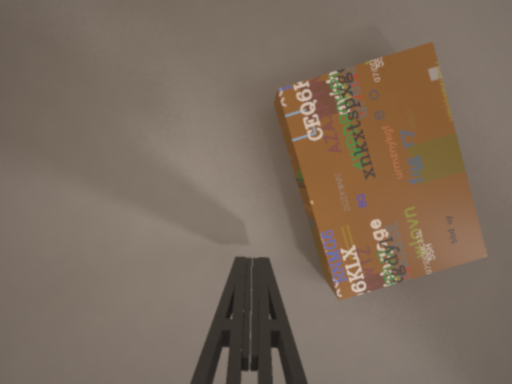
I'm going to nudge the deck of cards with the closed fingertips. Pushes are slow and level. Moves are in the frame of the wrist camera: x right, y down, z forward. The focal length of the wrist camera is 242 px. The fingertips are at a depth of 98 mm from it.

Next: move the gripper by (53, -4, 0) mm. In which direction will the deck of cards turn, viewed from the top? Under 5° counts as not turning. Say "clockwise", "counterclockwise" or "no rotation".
counterclockwise

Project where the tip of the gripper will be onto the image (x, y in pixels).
(383, 255)
